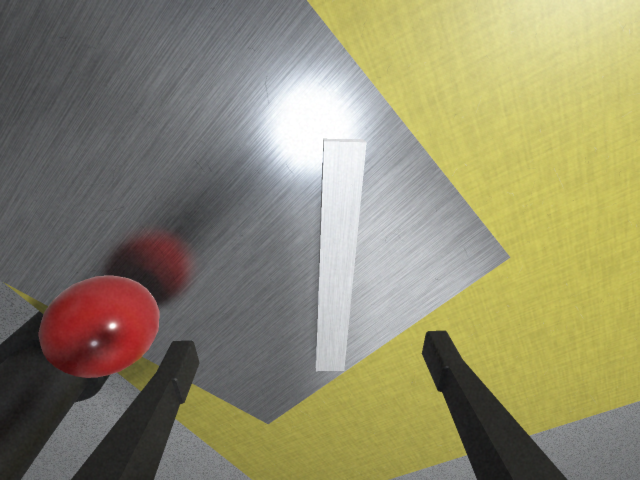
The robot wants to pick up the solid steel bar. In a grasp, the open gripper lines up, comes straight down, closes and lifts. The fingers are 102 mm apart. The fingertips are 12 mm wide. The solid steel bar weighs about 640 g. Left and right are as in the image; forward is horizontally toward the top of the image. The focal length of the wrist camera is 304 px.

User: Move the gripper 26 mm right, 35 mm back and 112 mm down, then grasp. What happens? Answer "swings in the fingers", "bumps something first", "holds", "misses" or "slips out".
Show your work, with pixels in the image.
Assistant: Open fingertips: (279, 275) and (401, 271)
Their height above the table: 8 mm
Way in: clear.
The fingers overlap it by 5 mm from their tips.
Width at the pads: 28 mm
Once gripped, the pads press on it head-on.
Weight: about 640 g
Center of mass: (335, 274), 2 mm horizontally from the middle of where it's gripped
The pads can hold that.
Answer: holds
